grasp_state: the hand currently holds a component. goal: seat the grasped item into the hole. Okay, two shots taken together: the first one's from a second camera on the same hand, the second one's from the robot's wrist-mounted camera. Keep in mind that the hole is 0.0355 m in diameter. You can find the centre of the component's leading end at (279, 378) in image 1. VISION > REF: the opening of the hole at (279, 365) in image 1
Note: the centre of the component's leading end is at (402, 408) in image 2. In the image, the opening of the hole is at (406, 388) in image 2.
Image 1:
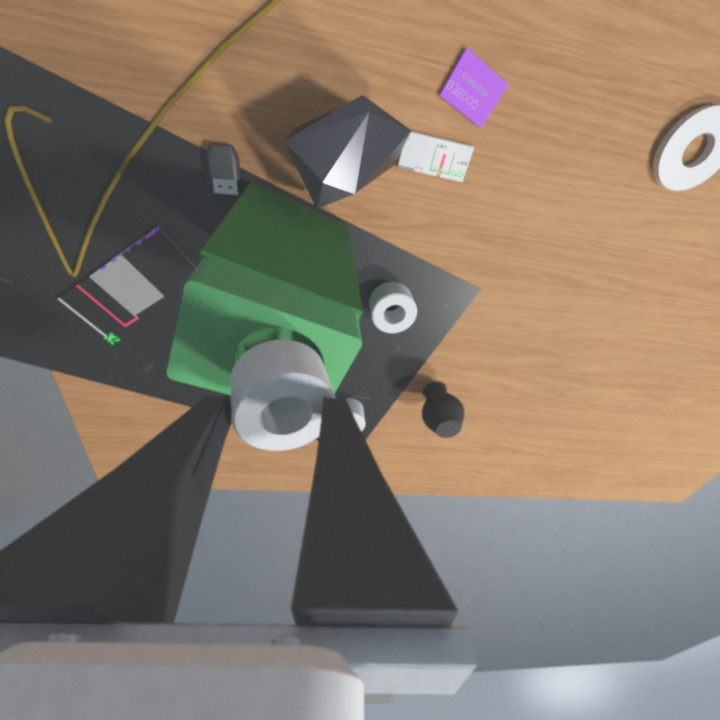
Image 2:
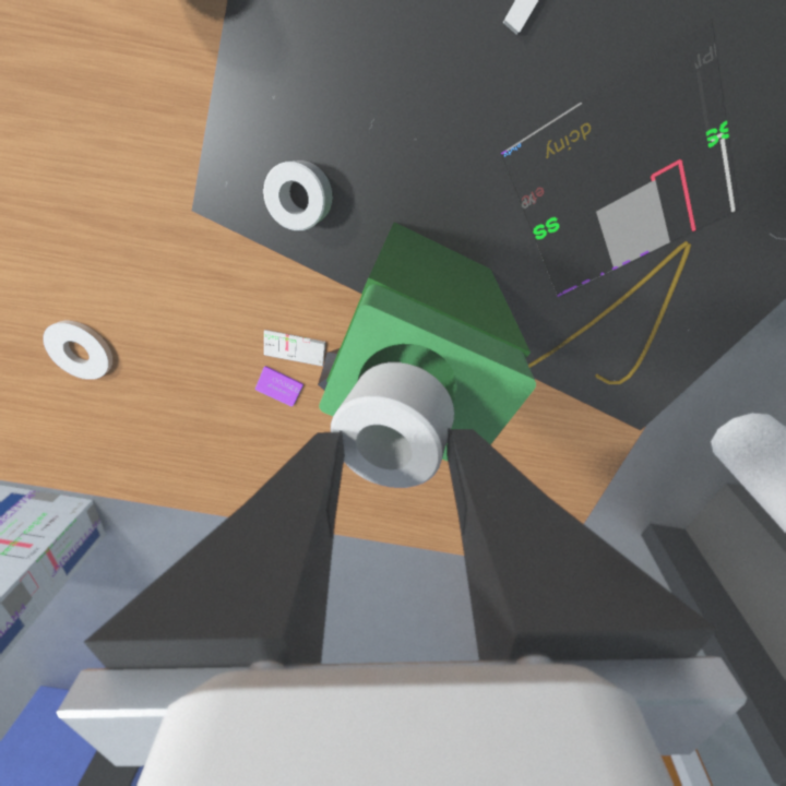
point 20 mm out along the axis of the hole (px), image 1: (274, 400)
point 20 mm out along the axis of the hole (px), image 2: (403, 422)
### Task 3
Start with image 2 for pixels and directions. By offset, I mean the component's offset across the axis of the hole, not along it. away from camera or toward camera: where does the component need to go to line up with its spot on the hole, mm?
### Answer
toward camera, 1.5 mm
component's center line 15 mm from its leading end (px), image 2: (389, 436)
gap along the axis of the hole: 10.0 mm
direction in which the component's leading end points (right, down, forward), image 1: [-0.29, -0.57, 0.77]
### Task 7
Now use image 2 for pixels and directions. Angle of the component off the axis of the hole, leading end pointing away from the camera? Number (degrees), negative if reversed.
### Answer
-2
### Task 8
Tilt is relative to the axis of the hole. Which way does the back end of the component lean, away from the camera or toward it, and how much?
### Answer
Away from the camera, 2 degrees.
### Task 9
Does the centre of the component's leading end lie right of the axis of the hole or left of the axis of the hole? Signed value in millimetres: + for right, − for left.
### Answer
-0.8
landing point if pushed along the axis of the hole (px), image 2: (404, 392)
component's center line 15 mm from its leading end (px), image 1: (284, 405)
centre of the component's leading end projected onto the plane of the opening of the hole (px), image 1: (281, 362)
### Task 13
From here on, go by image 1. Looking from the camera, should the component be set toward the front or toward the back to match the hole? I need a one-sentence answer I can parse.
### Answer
It should be set toward the back.
